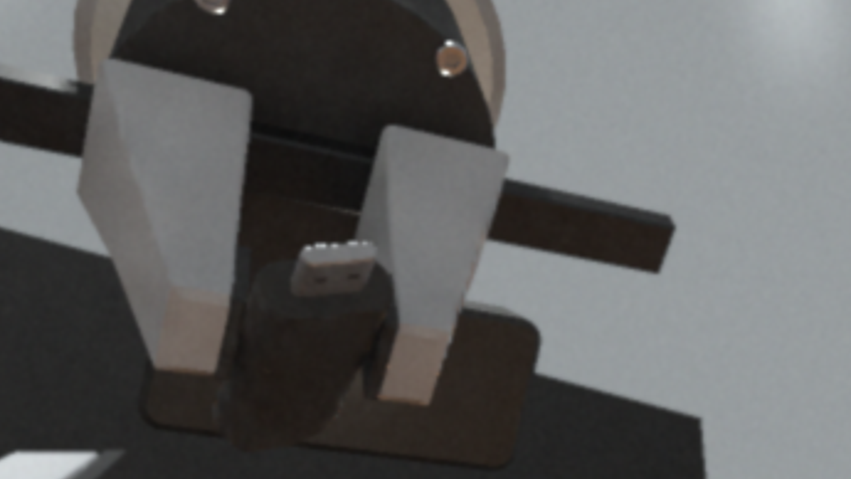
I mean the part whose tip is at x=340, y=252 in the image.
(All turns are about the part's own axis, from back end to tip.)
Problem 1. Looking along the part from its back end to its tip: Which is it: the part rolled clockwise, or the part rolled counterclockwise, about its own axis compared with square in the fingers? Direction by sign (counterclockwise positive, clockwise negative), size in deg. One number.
-19

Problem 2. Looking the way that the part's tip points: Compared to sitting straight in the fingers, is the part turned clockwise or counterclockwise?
Clockwise

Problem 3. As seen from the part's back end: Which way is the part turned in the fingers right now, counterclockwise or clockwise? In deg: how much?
19° clockwise
